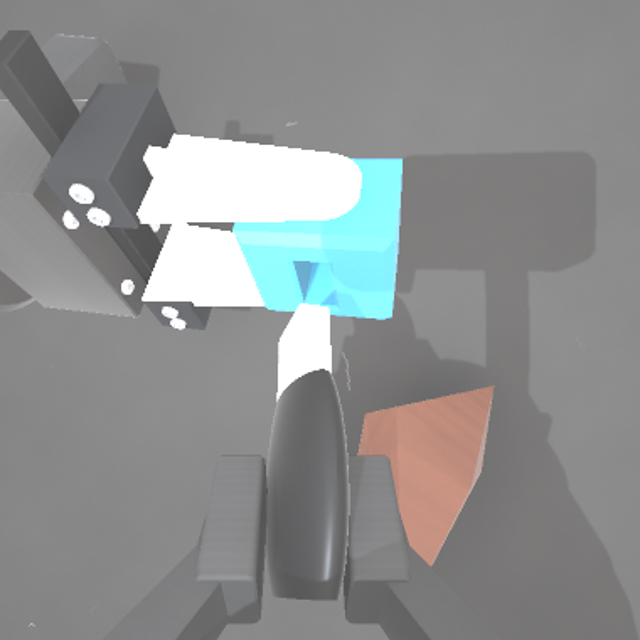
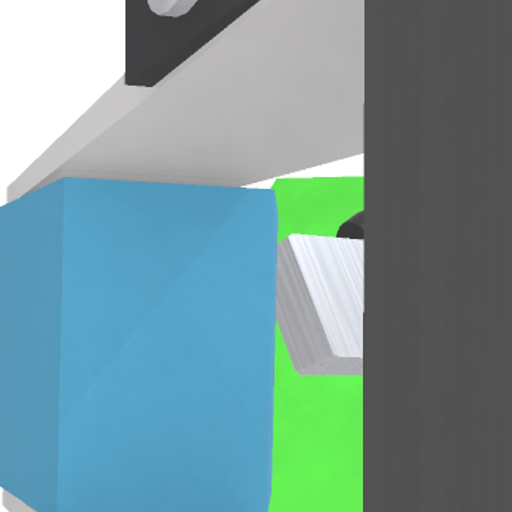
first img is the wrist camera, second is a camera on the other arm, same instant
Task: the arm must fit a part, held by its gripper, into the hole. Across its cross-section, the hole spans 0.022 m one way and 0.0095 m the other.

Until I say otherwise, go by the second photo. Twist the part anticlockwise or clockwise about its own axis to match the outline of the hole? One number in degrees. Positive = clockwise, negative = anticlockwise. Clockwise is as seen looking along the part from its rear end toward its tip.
-25

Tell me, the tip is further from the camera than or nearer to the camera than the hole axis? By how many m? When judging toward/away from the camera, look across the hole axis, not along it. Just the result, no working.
0.000 m

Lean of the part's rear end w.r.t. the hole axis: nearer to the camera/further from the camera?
further

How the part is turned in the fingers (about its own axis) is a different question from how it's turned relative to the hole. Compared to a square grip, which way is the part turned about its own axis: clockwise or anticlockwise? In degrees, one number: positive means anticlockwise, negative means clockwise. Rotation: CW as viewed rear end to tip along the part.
-17
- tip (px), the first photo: (302, 323)
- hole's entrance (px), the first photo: (315, 287)
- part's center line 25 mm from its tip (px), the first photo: (302, 426)
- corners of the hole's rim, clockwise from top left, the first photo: (291, 262), (328, 264), (336, 308), (304, 306)
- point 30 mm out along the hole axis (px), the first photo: (295, 391)
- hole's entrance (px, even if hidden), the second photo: (192, 358)
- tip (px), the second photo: (291, 303)
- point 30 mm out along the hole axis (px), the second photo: (379, 360)
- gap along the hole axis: 0.016 m
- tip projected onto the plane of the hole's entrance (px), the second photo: (192, 300)
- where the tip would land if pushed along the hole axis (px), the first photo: (313, 270)

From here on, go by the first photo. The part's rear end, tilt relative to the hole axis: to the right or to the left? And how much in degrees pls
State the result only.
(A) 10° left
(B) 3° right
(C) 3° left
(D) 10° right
D

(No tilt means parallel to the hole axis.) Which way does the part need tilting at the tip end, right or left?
Right
